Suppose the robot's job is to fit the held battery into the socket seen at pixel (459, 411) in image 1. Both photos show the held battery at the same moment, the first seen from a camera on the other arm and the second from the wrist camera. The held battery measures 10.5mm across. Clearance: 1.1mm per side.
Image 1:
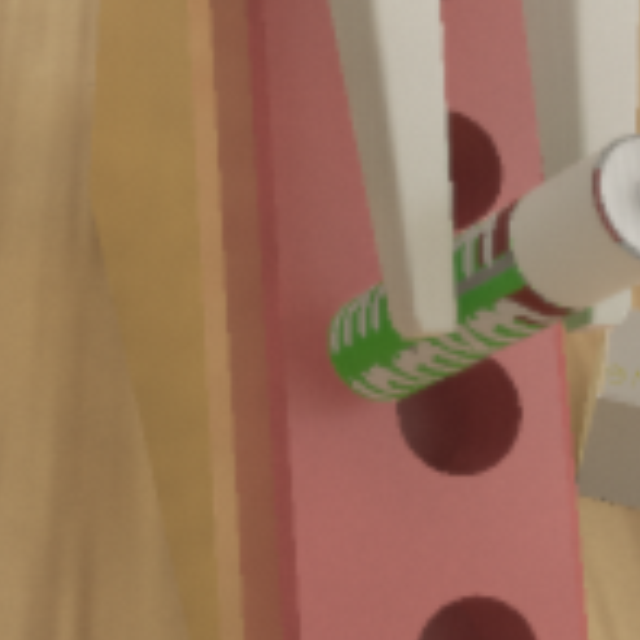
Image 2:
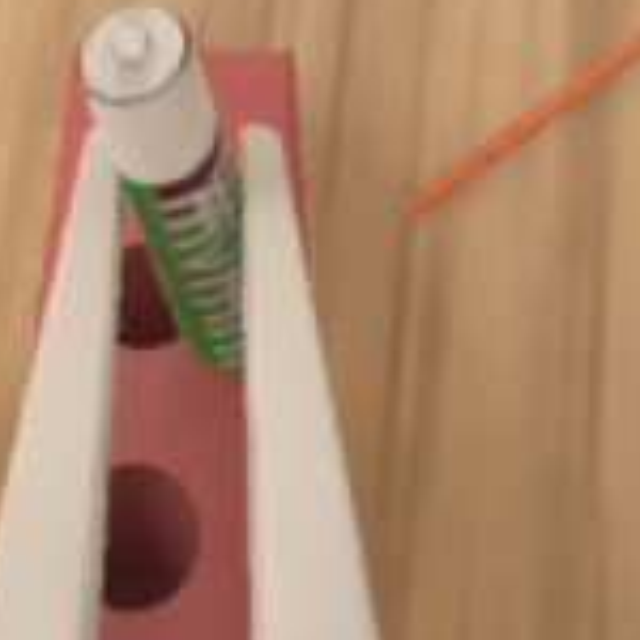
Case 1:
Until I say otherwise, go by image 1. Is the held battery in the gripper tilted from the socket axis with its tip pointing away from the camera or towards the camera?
towards
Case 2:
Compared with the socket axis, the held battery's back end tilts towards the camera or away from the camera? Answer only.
away
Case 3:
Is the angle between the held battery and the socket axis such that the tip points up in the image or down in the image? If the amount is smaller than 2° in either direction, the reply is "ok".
down
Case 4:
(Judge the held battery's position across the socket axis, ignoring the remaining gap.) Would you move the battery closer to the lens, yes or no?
No
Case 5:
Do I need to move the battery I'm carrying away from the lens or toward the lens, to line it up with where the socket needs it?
I need to move it away from the lens.
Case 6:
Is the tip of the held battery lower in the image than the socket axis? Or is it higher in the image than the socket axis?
higher
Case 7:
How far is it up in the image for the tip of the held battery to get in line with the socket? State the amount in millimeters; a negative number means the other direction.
-8.0
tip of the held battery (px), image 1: (375, 349)
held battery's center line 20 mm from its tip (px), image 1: (485, 289)
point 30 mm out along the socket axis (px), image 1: (575, 385)
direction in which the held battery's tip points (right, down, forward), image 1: [-0.39, 0.31, 0.87]
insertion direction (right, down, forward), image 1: [-0.18, 0.17, 0.97]
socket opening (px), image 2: (144, 294)
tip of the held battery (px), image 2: (231, 318)
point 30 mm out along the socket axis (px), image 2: (145, 85)
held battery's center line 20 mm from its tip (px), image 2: (190, 207)
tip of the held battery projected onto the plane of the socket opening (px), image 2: (230, 347)
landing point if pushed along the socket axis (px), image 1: (363, 354)
